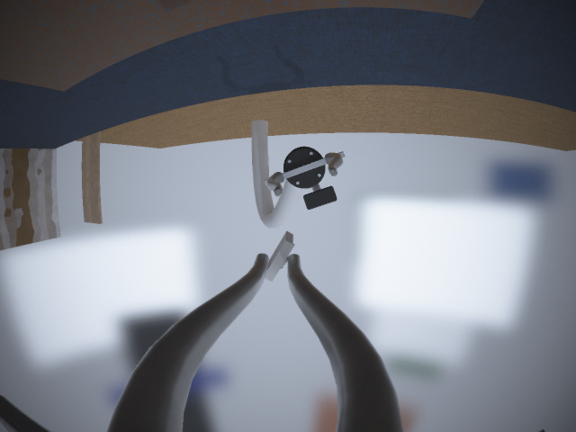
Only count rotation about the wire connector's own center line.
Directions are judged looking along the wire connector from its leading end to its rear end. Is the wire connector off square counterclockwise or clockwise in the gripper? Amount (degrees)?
Counterclockwise, 28.9 deg
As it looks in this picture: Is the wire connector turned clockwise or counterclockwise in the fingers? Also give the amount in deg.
Clockwise, 28.9 deg
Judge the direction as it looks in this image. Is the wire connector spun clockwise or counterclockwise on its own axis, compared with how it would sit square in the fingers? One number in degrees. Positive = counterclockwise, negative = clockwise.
-28.9
